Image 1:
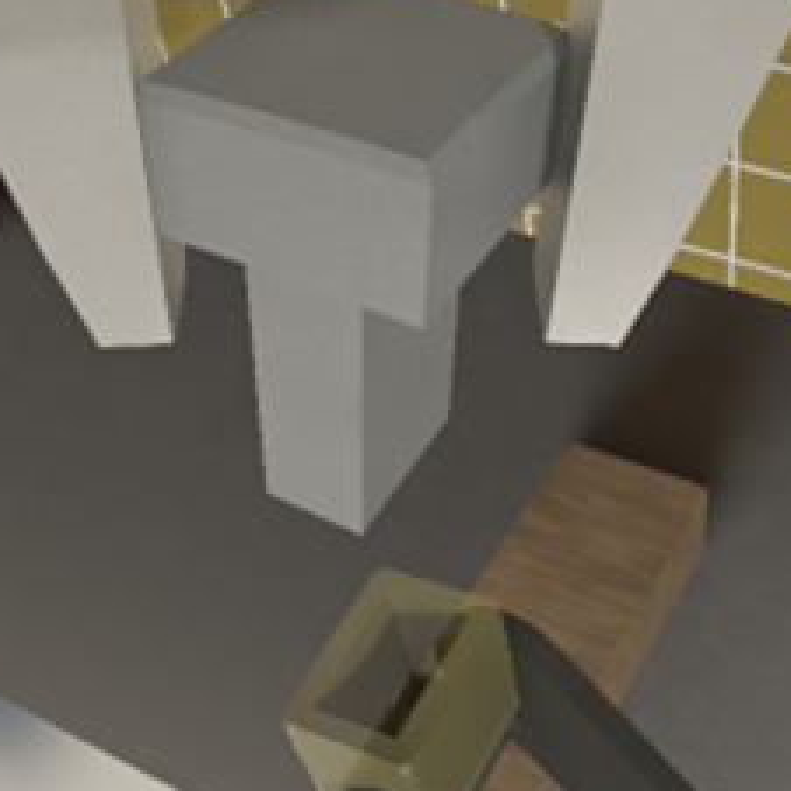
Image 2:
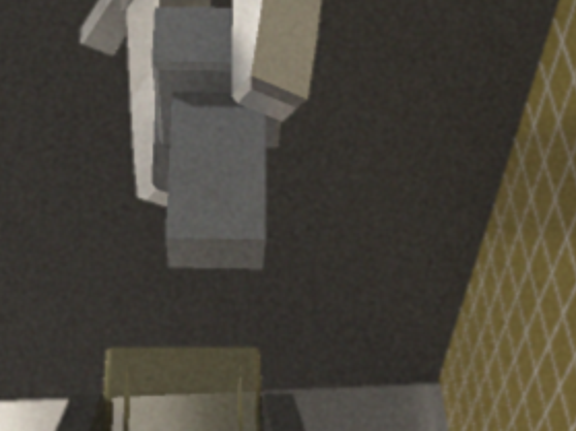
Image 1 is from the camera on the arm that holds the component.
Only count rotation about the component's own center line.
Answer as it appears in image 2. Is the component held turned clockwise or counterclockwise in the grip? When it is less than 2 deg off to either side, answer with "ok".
counterclockwise
